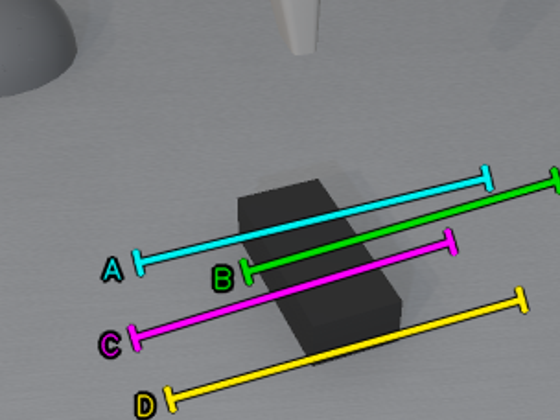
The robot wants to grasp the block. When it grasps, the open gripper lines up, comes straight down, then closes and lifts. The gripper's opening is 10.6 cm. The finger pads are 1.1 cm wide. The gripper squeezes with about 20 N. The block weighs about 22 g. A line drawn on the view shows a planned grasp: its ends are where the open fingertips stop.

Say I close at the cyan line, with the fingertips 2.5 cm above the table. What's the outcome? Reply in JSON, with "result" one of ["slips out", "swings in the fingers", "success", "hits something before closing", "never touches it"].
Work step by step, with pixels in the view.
Open fingertips: [138, 262] and [487, 178]
Way in: clear.
Between the pads: nothing. They close 1.0 cm short of it.
Answer: {"result": "never touches it"}
